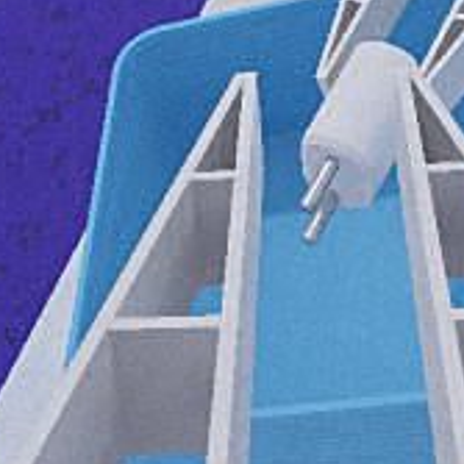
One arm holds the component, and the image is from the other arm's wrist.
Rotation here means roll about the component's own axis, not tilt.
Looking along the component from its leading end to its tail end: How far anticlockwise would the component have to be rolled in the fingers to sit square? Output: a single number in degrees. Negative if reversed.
17
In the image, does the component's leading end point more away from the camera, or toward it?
toward
